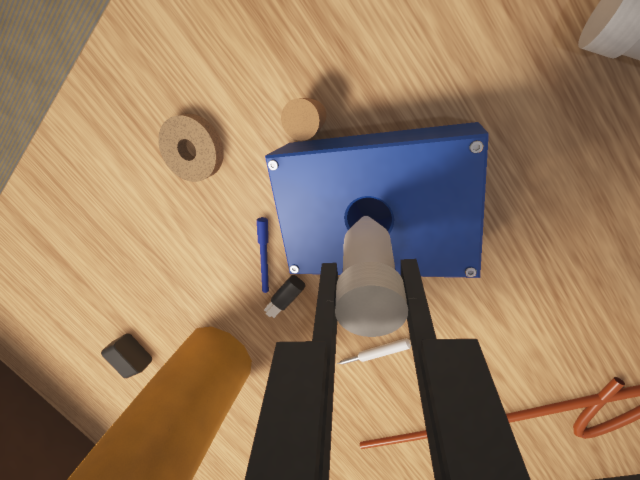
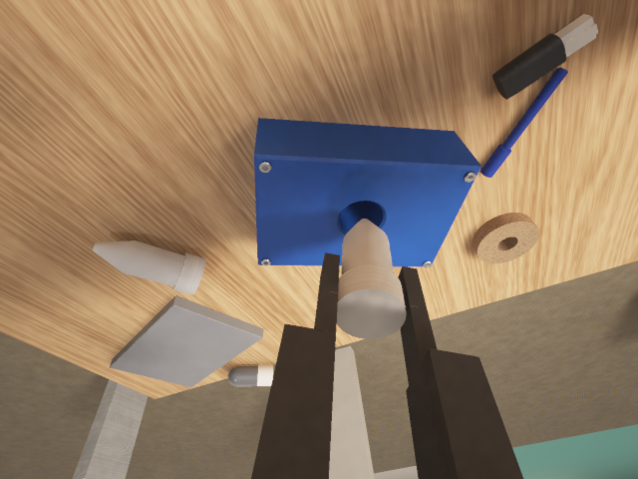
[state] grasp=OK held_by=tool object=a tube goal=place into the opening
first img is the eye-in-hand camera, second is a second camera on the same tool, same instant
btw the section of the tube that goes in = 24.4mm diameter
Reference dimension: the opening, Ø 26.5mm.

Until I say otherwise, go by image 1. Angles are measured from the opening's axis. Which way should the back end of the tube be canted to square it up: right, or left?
It should be canted left.
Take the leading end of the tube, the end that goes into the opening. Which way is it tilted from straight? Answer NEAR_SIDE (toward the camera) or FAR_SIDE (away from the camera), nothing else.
NEAR_SIDE
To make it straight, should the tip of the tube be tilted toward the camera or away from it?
The tip should be tilted 4° away from the camera.
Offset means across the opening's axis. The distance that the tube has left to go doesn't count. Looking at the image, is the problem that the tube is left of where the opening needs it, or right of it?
It's left of it.
